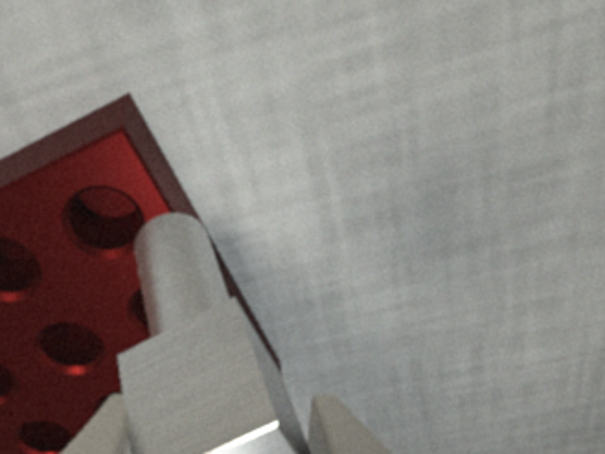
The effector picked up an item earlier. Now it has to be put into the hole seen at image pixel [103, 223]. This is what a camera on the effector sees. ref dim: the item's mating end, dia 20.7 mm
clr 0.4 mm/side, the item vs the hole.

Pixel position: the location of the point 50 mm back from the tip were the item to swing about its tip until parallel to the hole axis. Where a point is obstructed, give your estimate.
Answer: (165,373)
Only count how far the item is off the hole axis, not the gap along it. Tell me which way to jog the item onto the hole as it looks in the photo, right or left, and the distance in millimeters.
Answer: Left, 20.3 millimeters
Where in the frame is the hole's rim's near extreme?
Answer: (106,192)
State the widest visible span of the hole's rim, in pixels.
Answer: 72 px
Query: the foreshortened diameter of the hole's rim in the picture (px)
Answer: 60 px
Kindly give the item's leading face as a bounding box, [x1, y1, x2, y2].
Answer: [135, 213, 208, 277]
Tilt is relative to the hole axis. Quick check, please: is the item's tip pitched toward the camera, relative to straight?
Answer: No
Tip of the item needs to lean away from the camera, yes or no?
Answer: No
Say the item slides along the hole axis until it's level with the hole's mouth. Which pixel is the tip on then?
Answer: (174,207)
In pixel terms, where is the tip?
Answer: (172,246)
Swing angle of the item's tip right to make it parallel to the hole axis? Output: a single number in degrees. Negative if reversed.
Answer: 10
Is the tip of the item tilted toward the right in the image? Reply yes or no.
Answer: no
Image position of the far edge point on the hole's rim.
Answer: (101,253)
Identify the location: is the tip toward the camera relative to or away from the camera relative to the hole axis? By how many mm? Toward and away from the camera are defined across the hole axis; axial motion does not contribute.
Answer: toward, 9.1 mm
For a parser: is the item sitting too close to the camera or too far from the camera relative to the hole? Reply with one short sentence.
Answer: It is too close to the camera.
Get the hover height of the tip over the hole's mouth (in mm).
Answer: 20.2 mm
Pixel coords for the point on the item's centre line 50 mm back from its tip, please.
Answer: (204,370)
